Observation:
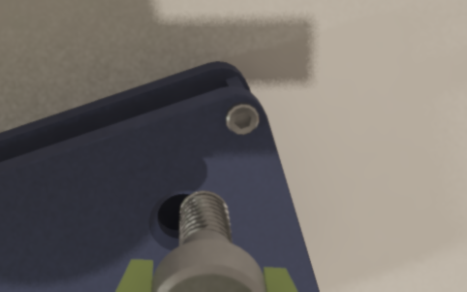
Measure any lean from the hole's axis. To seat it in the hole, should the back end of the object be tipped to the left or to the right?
right
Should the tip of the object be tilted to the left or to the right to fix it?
The tip should be tilted to the left.
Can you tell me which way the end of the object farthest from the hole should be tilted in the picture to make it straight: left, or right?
Right
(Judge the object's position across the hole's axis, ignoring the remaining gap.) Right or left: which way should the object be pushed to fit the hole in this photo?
It should be pushed to the left.
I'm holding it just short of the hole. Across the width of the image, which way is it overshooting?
To the right.
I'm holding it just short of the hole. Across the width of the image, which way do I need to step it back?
To the left.
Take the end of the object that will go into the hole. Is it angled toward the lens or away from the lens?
Away from the lens
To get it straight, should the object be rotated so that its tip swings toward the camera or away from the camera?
Toward the camera
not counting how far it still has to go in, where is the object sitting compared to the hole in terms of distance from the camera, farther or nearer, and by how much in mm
nearer, 7.1 mm
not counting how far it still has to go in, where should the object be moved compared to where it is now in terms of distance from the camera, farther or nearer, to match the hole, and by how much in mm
farther, 7.1 mm
